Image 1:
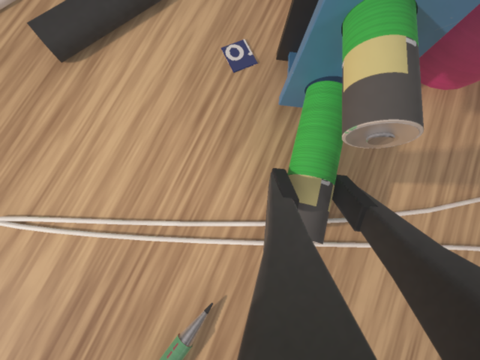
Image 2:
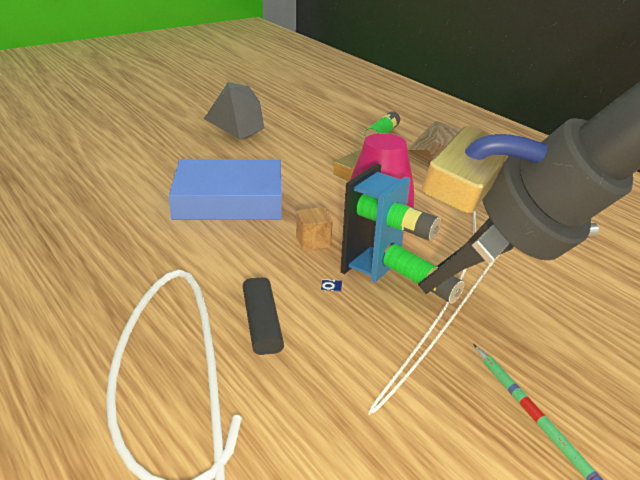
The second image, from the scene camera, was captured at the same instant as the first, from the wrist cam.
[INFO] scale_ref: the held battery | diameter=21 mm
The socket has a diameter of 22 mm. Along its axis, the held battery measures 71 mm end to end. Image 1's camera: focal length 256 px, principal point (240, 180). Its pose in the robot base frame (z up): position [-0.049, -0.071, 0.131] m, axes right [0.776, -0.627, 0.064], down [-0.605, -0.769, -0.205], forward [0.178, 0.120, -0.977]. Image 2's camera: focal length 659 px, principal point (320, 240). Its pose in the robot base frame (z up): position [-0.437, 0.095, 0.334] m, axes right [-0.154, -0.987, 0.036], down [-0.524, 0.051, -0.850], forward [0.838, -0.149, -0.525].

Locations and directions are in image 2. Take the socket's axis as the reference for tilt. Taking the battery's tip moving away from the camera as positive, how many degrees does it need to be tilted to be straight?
-6°
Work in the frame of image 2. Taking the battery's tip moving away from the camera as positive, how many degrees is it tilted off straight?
6°
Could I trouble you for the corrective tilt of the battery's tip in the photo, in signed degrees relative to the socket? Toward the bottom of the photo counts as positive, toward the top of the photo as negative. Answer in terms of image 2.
+7°
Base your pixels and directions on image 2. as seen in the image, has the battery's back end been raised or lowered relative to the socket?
it's been lowered.
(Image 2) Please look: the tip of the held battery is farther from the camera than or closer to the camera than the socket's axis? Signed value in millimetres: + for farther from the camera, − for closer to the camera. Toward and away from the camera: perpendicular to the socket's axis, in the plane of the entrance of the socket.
0.3
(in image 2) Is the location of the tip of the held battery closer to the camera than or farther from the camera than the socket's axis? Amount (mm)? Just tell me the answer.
0.3 mm farther
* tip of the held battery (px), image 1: (328, 93)
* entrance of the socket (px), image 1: (328, 90)
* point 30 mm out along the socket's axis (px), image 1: (326, 149)
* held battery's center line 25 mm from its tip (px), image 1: (318, 141)
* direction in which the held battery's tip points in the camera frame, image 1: [0.25, -0.95, 0.17]
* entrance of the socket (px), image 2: (389, 254)
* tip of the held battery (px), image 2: (390, 254)
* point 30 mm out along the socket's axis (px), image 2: (419, 266)
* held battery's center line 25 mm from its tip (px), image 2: (413, 267)
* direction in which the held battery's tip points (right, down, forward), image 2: [-0.71, -0.43, 0.56]
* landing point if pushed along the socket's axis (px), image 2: (389, 253)
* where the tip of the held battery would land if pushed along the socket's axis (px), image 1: (328, 90)
